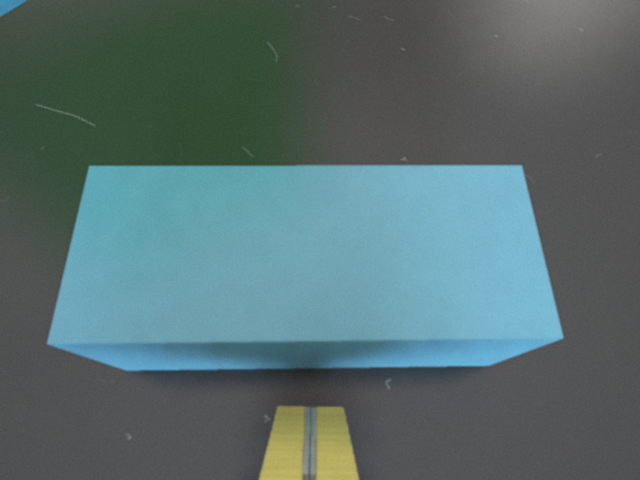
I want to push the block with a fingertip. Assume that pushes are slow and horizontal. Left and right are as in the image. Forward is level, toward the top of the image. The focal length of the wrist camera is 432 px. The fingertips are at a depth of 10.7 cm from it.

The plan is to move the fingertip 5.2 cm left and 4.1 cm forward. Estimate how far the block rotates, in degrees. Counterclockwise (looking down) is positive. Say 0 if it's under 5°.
-22

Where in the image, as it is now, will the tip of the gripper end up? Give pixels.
[128, 291]

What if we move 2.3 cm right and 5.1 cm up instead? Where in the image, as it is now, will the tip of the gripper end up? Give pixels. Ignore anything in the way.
[472, 463]
